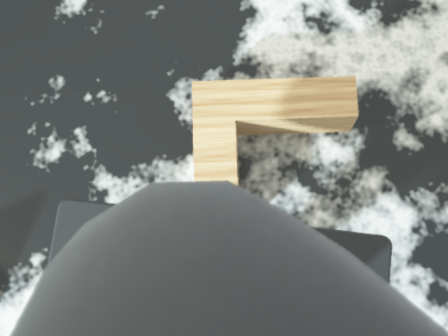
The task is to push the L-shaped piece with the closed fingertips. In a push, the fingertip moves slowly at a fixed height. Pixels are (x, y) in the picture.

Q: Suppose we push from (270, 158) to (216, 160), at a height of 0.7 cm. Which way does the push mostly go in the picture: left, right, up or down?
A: left

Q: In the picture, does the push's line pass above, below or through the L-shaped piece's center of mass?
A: Below it

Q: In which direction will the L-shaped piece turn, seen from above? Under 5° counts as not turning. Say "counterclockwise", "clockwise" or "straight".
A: clockwise
